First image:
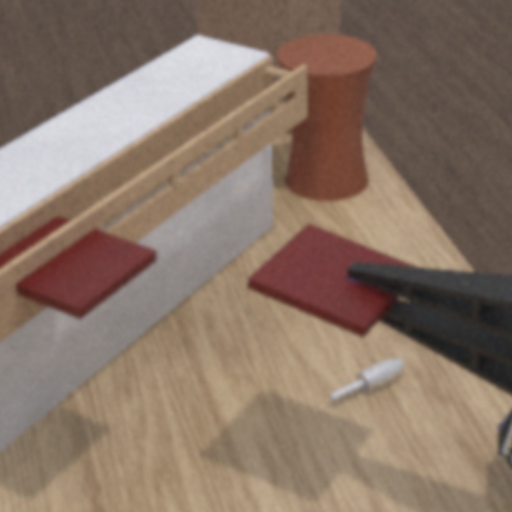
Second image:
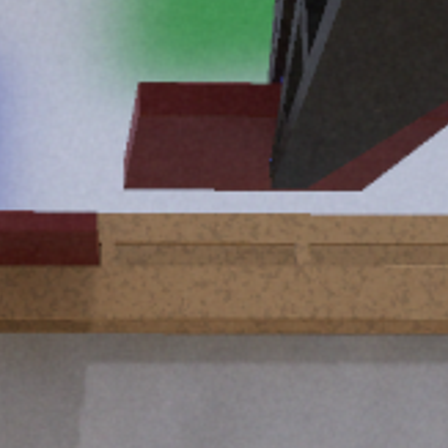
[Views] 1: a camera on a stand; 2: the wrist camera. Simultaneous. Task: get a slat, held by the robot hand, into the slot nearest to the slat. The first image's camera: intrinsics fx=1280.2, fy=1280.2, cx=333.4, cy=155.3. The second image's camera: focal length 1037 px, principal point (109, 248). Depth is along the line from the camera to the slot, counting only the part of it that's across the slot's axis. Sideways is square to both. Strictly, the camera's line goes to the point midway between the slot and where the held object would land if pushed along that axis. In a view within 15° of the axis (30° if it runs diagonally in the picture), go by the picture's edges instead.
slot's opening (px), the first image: (139, 204)
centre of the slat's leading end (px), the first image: (278, 254)
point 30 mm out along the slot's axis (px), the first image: (194, 222)
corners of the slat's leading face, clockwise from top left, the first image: (247, 277), (308, 222), (307, 233), (246, 288)
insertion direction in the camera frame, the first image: [-0.86, -0.25, 0.45]
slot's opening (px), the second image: (205, 254)
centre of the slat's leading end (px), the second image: (242, 178)
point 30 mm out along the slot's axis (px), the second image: (217, 224)
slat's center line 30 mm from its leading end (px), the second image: (269, 139)
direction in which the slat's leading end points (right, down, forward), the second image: [-0.03, 0.15, 0.99]
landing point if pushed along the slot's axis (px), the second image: (206, 262)
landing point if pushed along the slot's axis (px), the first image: (140, 208)

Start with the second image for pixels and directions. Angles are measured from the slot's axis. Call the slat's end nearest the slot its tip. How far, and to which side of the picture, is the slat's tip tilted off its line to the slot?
3.4° to the left

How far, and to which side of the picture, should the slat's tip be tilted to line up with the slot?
3.4° to the right

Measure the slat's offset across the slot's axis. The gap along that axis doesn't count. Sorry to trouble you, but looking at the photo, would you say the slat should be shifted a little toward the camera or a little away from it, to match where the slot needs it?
away

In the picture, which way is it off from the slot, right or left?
right

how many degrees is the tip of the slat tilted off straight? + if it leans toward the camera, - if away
-4.7°

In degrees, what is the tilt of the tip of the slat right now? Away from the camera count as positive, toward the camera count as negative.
+4.7°
